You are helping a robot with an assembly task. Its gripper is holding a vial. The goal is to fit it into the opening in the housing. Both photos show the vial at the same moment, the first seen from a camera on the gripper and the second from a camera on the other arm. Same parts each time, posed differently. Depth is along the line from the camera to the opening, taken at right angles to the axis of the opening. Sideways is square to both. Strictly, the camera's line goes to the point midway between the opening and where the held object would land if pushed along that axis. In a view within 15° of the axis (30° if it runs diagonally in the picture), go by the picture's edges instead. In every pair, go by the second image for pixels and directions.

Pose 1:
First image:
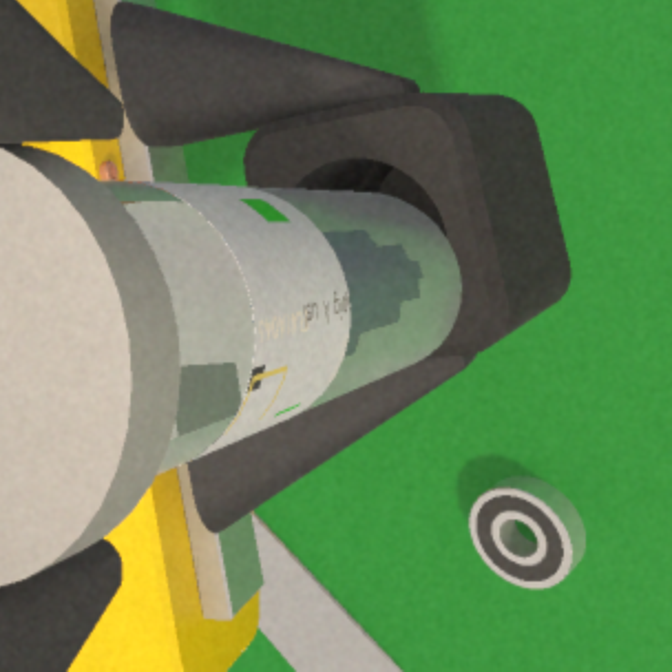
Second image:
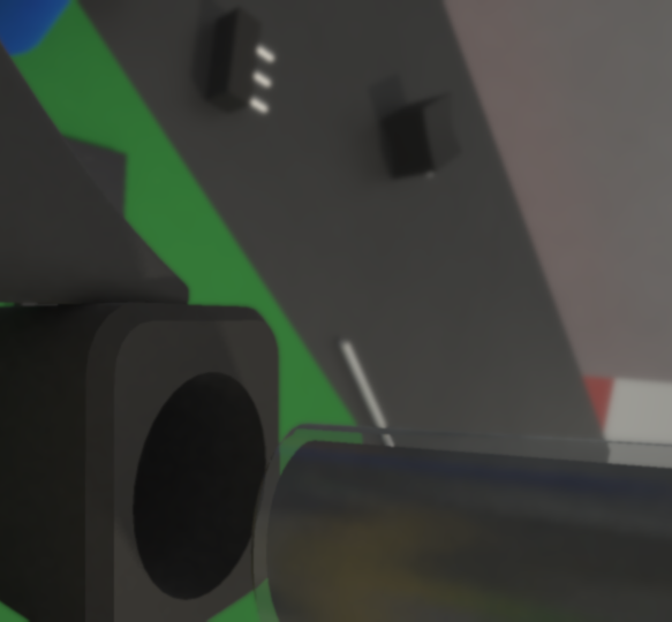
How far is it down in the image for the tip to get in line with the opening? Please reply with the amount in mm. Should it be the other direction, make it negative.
-3.3
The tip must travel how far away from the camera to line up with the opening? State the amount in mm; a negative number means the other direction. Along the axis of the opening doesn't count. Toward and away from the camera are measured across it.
-5.9
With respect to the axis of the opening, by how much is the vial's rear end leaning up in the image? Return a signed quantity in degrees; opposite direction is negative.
5
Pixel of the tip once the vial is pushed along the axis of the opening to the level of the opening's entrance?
(228, 515)

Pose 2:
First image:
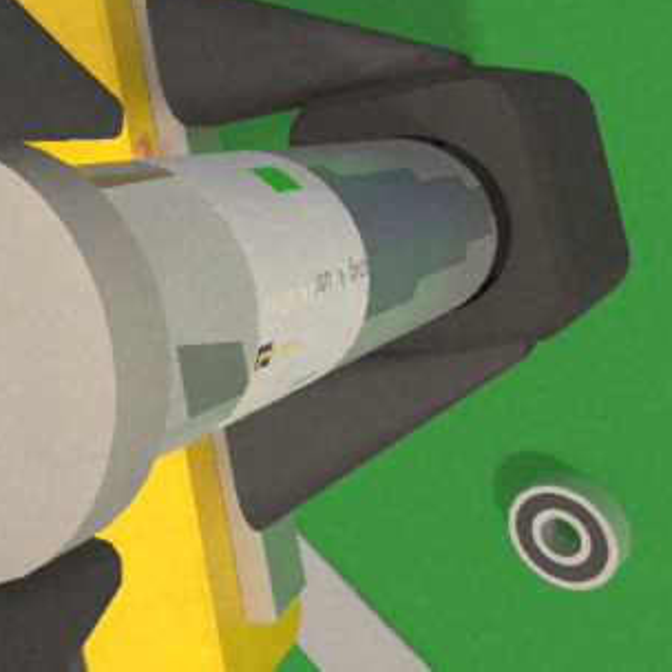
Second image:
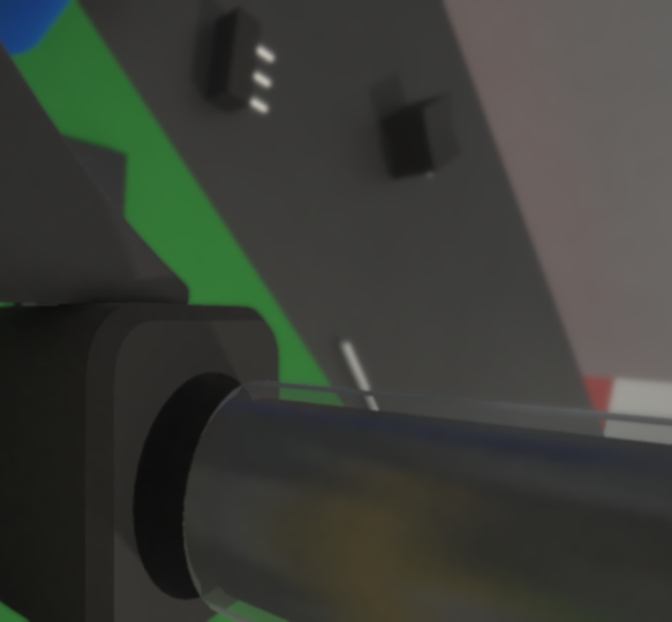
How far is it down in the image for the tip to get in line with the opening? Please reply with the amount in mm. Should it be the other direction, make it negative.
0.0
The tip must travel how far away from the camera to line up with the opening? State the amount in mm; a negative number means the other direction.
0.0
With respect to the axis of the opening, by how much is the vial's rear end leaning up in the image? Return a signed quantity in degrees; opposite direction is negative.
0
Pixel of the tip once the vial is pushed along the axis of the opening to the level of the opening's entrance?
(208, 482)

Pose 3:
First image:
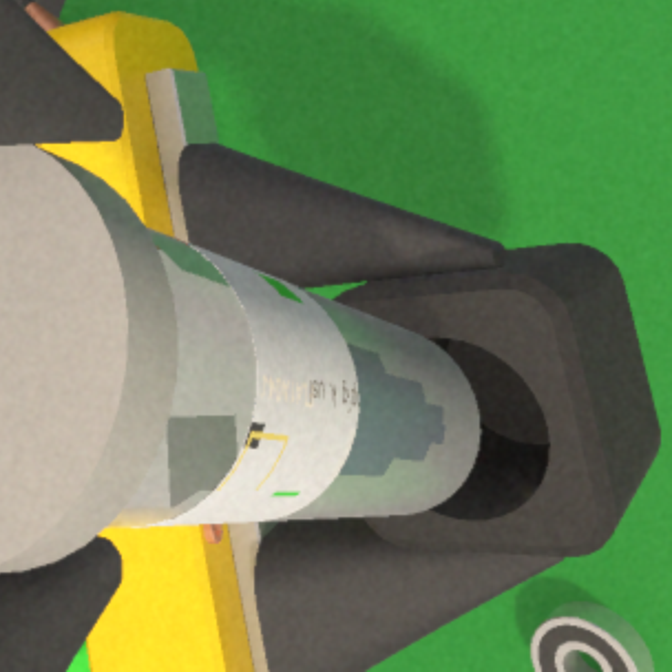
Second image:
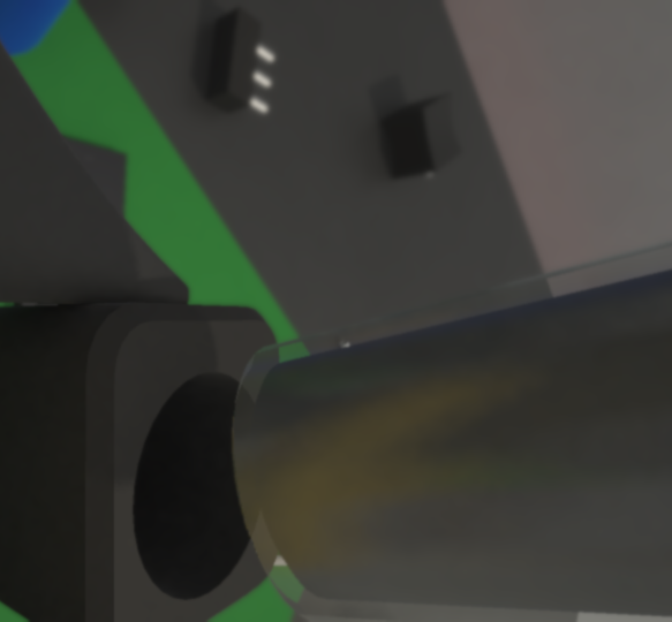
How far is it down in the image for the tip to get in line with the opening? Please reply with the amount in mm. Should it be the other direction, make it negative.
3.2
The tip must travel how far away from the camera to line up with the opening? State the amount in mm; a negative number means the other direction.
5.7
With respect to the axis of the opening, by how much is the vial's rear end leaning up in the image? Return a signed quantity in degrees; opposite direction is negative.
16
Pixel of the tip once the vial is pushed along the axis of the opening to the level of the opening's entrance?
(187, 450)
